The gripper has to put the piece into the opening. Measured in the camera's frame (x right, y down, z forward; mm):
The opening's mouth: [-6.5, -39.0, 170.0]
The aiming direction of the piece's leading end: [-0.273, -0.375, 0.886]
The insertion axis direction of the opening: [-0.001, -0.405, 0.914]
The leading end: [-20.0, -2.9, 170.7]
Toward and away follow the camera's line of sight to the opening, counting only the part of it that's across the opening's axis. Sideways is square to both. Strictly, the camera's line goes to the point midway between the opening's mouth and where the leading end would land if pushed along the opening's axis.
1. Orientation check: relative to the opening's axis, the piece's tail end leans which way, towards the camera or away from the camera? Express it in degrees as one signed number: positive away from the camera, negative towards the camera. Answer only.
-5

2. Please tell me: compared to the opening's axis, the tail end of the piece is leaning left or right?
right

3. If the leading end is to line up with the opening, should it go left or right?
right

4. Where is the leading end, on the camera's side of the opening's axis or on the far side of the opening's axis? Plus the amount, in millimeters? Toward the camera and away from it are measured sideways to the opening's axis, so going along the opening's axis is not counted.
far side, 35.7 mm
